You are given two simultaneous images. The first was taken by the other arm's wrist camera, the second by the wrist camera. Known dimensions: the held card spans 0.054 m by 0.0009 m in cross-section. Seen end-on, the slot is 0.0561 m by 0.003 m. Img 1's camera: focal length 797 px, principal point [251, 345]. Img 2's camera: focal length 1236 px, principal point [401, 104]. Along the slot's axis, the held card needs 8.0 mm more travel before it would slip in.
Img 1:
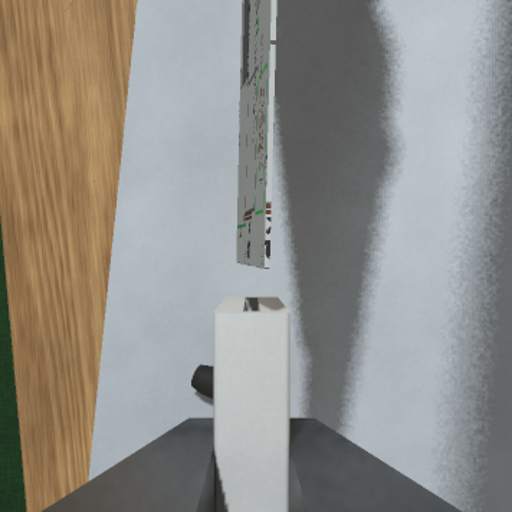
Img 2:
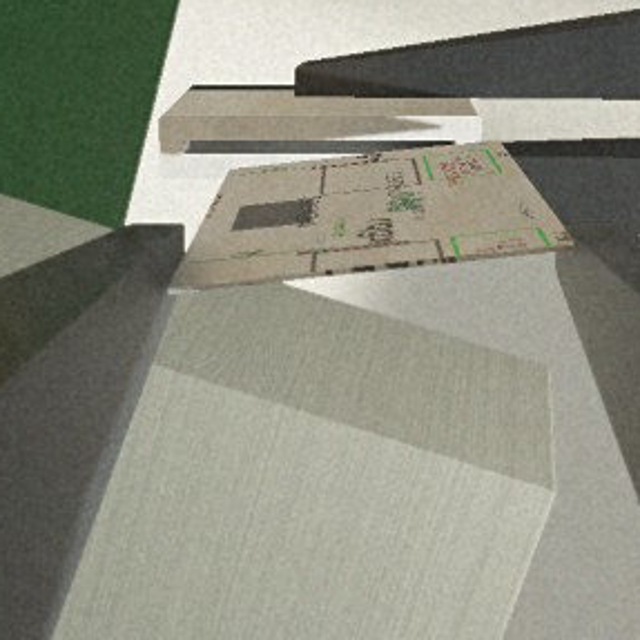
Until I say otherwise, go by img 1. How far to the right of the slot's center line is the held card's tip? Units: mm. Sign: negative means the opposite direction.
-0.3
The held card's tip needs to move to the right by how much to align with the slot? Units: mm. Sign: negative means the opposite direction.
0.3
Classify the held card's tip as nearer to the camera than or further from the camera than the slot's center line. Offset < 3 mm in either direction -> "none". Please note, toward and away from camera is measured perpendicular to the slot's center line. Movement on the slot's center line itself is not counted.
Nearer
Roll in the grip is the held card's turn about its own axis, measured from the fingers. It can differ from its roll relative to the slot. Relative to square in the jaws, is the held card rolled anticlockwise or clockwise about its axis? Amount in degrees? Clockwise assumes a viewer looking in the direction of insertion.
Anticlockwise, 6°
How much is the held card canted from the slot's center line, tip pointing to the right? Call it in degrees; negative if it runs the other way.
-1
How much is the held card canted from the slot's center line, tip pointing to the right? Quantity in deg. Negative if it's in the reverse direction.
-1
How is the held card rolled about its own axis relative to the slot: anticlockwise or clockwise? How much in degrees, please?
Anticlockwise, 6°
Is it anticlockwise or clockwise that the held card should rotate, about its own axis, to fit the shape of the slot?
Clockwise
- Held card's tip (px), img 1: [250, 265]
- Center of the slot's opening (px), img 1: [251, 303]
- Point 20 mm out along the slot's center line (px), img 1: [251, 207]
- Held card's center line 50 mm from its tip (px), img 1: [256, 3]
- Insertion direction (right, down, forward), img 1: [0.00, 0.99, 0.10]
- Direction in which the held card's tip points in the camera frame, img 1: [-0.02, 0.99, 0.12]
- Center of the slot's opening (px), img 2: [320, 147]
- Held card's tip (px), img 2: [364, 156]
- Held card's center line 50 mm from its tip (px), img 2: [368, 209]
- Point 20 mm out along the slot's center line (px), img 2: [316, 166]
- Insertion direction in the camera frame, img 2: [-0.02, -0.15, 0.99]
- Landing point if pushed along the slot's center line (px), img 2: [364, 148]
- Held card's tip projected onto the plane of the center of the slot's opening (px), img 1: [250, 305]
